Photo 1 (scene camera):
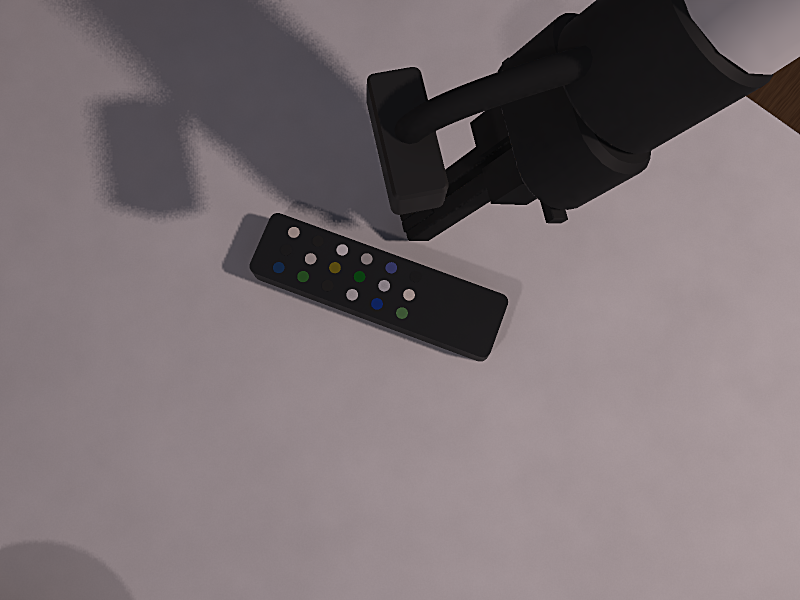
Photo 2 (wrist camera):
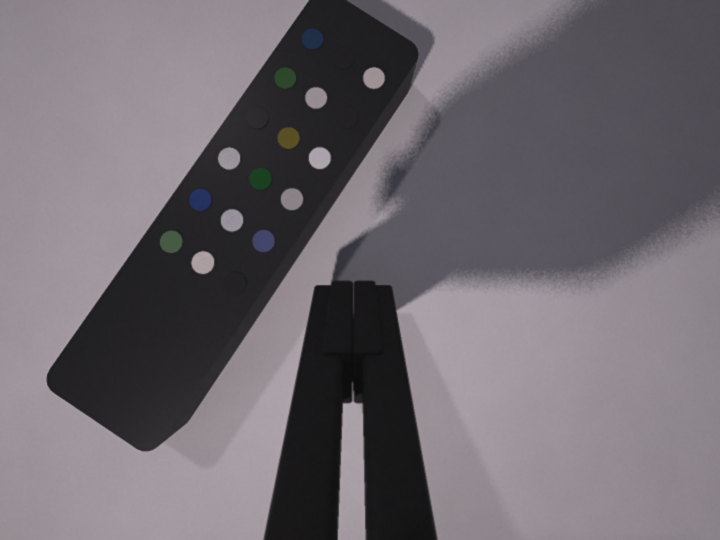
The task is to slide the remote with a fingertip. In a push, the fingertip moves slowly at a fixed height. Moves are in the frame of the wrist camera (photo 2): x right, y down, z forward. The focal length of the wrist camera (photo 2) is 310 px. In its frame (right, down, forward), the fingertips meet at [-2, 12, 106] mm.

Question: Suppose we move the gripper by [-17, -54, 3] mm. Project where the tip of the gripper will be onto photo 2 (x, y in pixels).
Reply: [304, 150]

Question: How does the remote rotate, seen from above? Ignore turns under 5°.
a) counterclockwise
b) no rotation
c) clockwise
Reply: a

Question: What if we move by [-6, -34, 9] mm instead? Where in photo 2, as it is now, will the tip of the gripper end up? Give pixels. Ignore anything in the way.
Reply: [338, 210]
